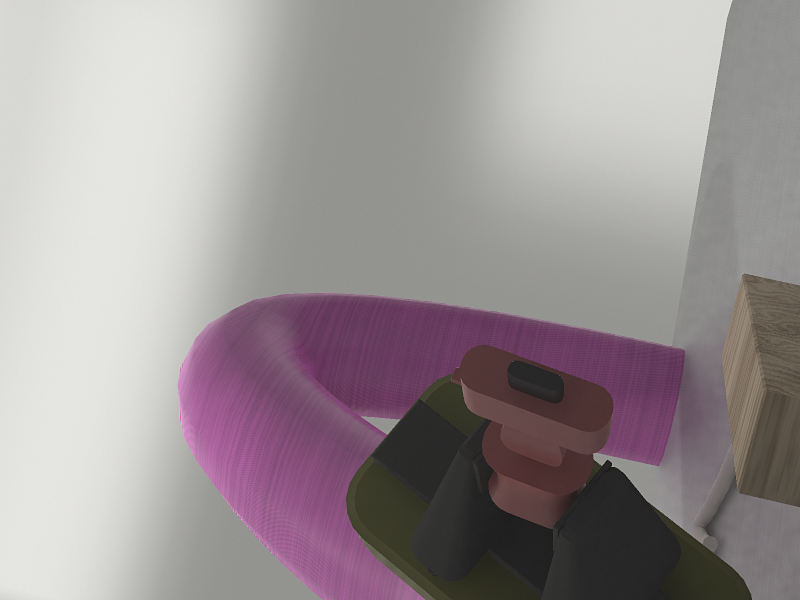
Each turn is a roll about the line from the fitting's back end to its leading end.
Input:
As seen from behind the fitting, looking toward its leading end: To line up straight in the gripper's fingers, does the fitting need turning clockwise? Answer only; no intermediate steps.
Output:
no
